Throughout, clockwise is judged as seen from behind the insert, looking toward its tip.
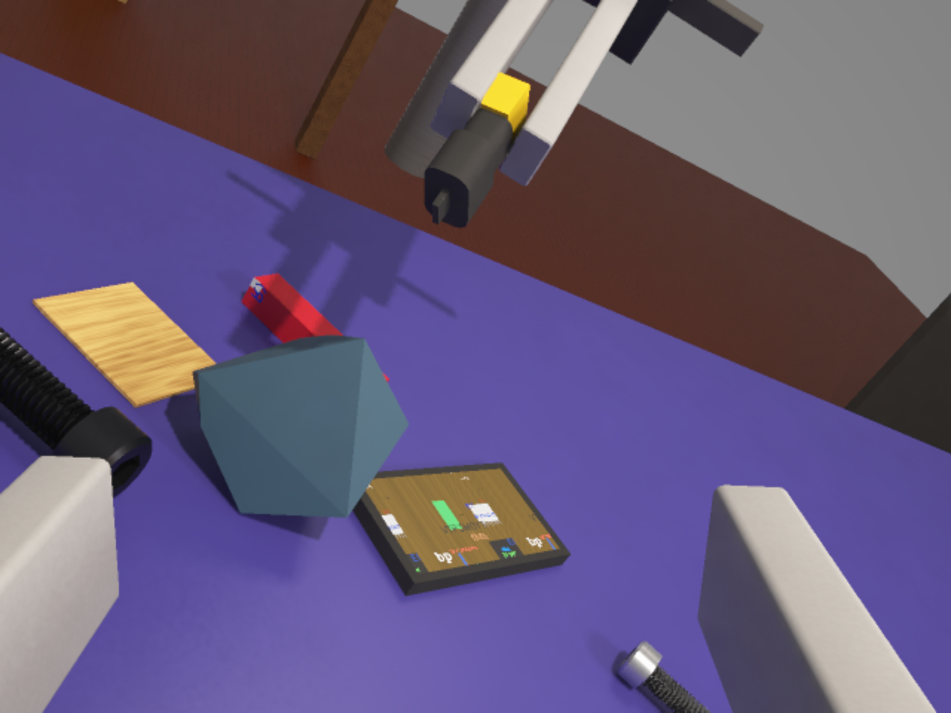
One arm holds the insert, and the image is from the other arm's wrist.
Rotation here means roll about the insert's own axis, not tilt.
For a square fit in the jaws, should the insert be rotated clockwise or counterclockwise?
Counterclockwise
